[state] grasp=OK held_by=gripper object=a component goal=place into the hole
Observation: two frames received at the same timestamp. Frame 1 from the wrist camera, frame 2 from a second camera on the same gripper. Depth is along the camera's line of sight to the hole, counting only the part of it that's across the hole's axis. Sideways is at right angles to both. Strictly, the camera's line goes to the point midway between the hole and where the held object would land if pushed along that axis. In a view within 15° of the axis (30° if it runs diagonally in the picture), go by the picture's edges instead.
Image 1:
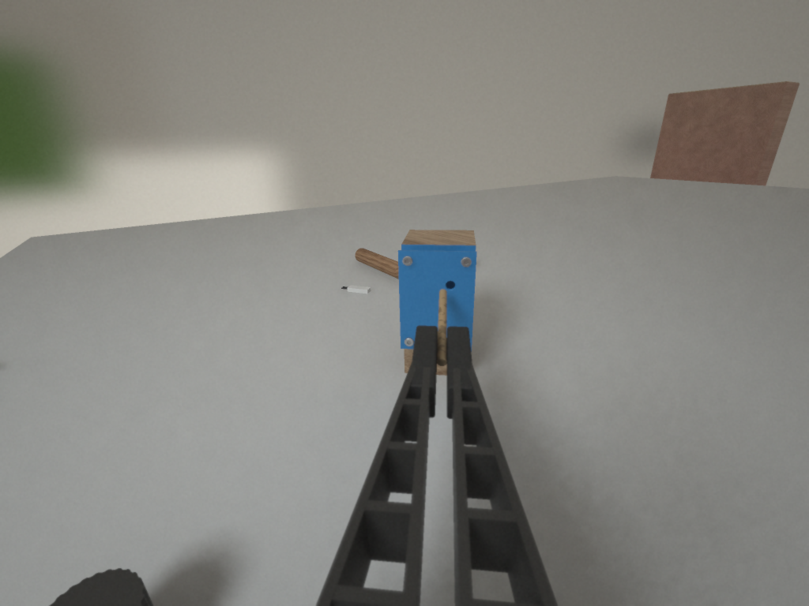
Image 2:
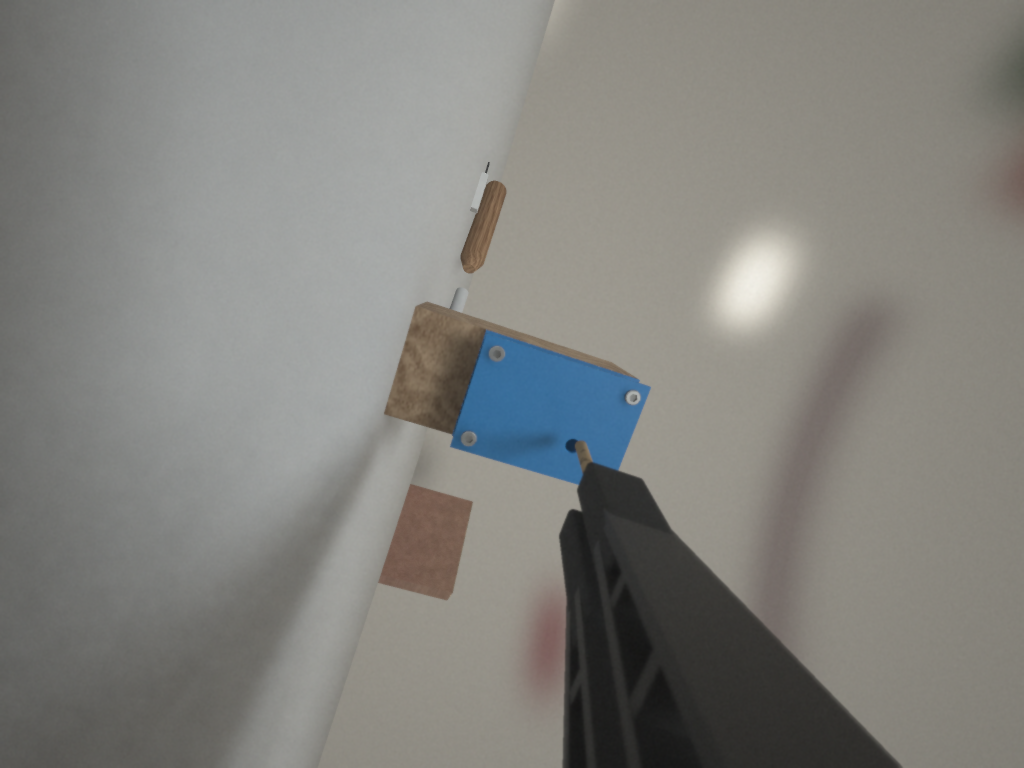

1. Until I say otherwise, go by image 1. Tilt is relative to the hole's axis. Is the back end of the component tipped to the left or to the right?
right
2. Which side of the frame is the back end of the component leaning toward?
Right
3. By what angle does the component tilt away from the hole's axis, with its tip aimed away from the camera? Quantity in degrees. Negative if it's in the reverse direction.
-5
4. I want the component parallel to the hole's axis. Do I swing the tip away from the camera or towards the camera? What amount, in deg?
Away, 5°
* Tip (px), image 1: (443, 292)
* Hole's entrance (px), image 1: (450, 285)
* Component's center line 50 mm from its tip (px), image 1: (442, 343)
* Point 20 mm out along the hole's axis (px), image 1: (449, 299)
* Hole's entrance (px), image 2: (572, 446)
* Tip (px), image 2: (580, 445)
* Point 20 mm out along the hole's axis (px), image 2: (583, 466)
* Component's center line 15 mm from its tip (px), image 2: (585, 461)
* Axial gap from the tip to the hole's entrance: 9.9 mm
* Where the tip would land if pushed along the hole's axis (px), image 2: (575, 436)
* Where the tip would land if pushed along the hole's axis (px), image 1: (443, 285)
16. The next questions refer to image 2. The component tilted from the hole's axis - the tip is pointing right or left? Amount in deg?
Right, 5°
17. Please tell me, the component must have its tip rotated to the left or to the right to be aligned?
To the left.
